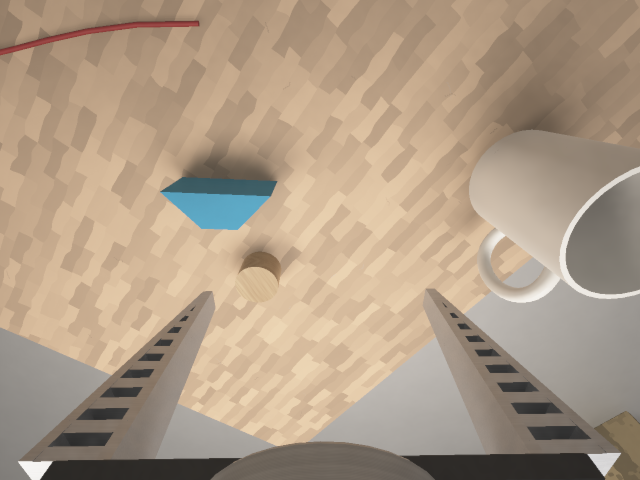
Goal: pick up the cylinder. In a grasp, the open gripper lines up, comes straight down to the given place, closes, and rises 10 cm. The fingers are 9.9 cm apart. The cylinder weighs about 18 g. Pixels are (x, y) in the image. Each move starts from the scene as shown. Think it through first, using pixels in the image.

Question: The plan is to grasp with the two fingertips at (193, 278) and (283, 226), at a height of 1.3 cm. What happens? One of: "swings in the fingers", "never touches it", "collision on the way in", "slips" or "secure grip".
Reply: Way in: clear.
Between the pads: nothing. They close 0.6 cm to the side of it.
Answer: never touches it

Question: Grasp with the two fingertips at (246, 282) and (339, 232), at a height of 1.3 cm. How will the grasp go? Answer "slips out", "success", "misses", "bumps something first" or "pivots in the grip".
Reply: Way in: a finger hits the cylinder at (238, 292).
Answer: bumps something first

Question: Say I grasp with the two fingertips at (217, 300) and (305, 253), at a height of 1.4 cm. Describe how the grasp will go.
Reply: Way in: clear.
The fingers overlap it by 1.3 cm from their tips.
Width at the pads: 3.7 cm
Once gripped, the pads press on it head-on.
Weight: about 18 g
Center of mass: (259, 276), 0.1 cm horizontally from the middle of where it's gripped
The pads can hold that.
Answer: It's held firmly, and lifts cleanly.
